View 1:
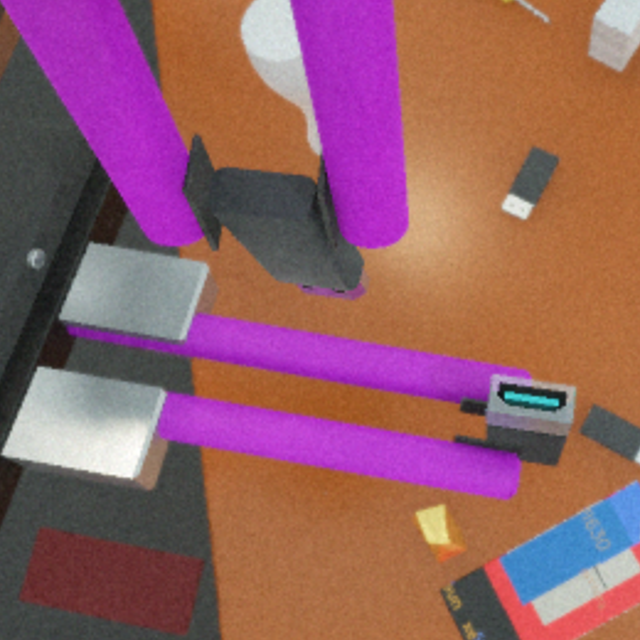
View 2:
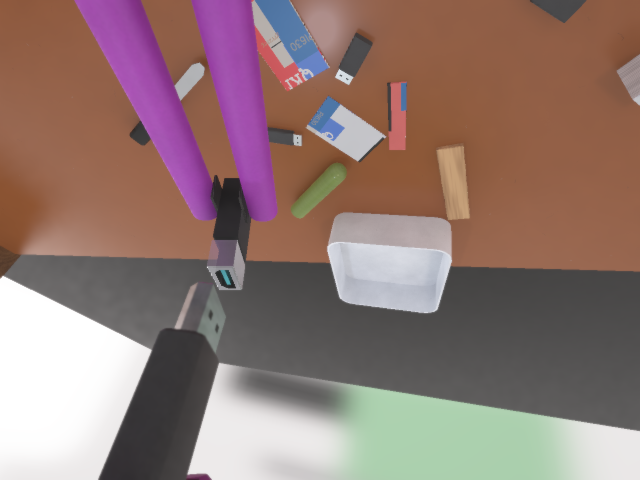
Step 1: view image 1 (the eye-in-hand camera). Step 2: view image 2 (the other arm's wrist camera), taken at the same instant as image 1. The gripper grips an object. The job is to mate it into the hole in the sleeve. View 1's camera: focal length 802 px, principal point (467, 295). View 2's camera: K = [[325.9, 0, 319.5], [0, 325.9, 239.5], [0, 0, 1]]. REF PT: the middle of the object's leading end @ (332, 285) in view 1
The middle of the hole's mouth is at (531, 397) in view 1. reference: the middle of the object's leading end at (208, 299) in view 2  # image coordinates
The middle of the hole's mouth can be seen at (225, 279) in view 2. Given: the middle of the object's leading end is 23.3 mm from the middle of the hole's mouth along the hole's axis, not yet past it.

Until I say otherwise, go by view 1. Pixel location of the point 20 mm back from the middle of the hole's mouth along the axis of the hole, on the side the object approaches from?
(538, 363)

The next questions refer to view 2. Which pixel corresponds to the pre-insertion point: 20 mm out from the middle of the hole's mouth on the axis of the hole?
(215, 340)

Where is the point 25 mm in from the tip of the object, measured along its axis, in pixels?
(155, 455)

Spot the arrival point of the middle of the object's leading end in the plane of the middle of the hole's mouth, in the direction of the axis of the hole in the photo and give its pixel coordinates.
(226, 203)

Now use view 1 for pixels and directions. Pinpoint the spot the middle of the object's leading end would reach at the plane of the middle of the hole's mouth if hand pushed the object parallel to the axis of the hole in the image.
(350, 333)

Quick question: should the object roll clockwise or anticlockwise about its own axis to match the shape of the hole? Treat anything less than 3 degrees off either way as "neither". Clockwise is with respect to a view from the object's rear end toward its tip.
neither

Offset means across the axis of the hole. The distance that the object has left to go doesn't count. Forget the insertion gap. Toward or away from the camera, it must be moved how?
Toward the camera

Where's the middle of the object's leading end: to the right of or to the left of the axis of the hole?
Left

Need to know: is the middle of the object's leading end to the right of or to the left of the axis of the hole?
Left

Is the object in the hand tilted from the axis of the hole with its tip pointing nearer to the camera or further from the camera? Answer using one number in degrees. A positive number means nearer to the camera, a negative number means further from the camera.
-5

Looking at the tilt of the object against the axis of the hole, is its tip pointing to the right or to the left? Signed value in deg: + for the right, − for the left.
6

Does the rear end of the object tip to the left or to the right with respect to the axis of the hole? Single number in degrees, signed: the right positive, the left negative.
-6
